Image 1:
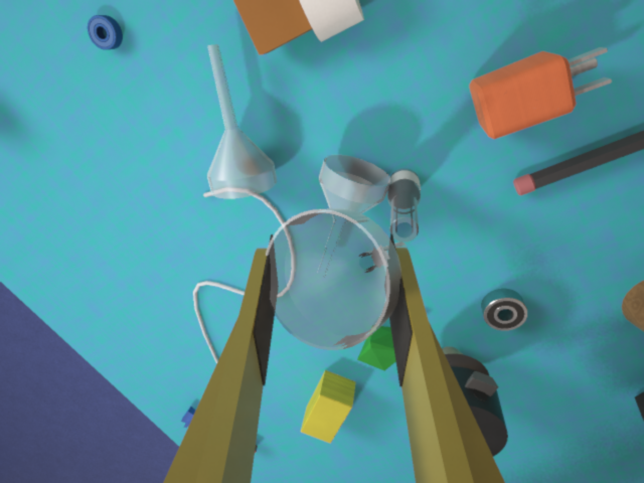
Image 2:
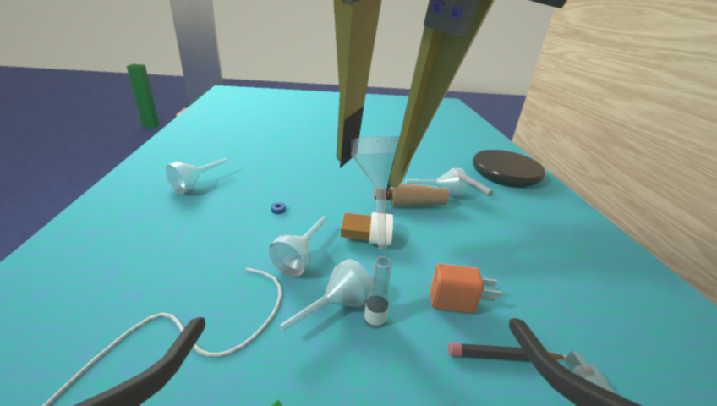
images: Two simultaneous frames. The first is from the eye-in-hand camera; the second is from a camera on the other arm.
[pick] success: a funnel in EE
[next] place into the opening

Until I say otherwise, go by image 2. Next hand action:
Swing the funnel's back end 9.7° right and 25.5° towards the camera, pivoting on its leading end. Move the funnel 1.8 mm right and 1.5 mm away from the camera. Then slide it straight in.
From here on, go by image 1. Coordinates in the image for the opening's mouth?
(404, 230)
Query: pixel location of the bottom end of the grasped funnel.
(401, 248)
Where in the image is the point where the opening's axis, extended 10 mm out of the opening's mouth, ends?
(404, 240)
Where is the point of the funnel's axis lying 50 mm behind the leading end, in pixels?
(354, 267)
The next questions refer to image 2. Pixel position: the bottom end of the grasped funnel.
(382, 247)
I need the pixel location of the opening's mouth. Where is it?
(383, 261)
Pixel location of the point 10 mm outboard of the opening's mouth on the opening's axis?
(385, 250)
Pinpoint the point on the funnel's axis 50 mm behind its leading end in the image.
(380, 173)
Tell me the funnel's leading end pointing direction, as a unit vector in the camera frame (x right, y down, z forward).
[0.04, 1.00, 0.09]
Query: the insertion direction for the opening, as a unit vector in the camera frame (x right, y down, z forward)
[-0.07, 0.85, 0.52]
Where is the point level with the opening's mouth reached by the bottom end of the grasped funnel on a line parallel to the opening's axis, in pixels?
(380, 262)
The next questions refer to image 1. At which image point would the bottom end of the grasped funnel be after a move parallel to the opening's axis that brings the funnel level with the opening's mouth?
(401, 234)
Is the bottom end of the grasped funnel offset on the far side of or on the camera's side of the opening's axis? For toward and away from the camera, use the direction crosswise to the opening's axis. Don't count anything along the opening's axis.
far side
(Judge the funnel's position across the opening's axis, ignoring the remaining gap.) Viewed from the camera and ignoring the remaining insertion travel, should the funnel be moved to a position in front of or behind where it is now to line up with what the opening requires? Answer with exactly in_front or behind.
in_front
